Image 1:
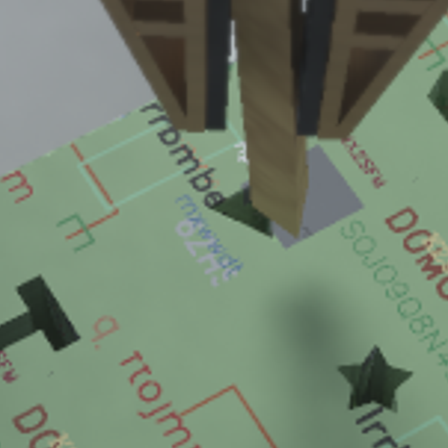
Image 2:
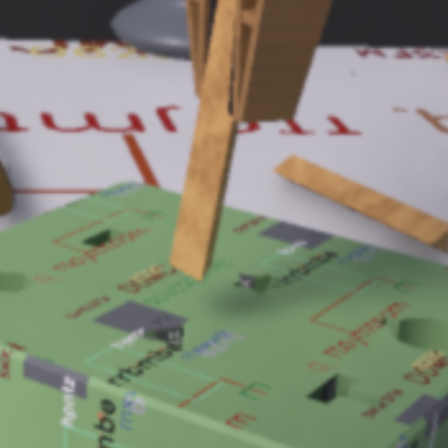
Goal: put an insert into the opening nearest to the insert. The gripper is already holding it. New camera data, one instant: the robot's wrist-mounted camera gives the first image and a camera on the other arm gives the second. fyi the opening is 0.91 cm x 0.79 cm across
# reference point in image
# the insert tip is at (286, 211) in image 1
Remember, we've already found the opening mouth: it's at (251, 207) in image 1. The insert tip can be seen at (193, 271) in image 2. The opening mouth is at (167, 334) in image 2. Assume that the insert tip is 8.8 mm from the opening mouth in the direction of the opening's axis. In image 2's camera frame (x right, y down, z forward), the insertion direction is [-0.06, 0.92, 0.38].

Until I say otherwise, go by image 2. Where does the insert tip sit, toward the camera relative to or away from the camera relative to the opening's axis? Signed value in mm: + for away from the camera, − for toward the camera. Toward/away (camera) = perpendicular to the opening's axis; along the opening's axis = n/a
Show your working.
Image 2: lower end at (193, 271), opening at (167, 334)
Image 1: lower end at (286, 211), opening at (251, 207)
Let g be the gap along the axis, d the offset away from image 2's camera, and s the offset to the right in image 2
s ≈ 3.5 mm
In image 2 it looks 10.7 mm out along the axis: 0.91 g + 0.41 d = 10.7
In image 1 it looks 4.3 mm across the axis (right is positive): 0.89 d - 0.45 s = 4.3
Solving: g = 8.8 mm, d = 6.6 mm
So: 6.6
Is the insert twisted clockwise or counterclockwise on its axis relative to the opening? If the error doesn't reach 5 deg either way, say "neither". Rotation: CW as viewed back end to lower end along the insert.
clockwise
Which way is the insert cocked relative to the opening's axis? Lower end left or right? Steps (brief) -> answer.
Lower end at (193, 271)
30 mm back along its center line: (226, 100)
If it were straight, that would be at (206, 97)
The difference has a component of 20.2 px right
At about 6.33 px/mm, that's 20.2 / 6.33 = 3.2 mm
Its back end leans asin(3.2 / 30) = 6° that way, so its lower end points left
So: left
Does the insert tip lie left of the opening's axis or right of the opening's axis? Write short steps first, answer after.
Lower end at (193, 271), opening at (167, 334)
Gap along the axis ≈ 8.8 mm
Pushed straight in, it lands at (190, 319)
Its miss has a component of 21.3 px right
Scale that way ≈ 6.02 px/mm
Offset = 21.3 / 6.02 = 3.5 mm
So: right
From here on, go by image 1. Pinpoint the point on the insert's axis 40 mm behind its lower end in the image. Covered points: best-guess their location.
(275, 14)
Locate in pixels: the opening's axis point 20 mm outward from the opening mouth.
(253, 113)
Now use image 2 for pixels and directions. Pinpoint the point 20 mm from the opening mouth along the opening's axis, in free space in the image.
(175, 220)
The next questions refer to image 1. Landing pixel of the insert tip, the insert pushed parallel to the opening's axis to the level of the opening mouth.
(283, 248)
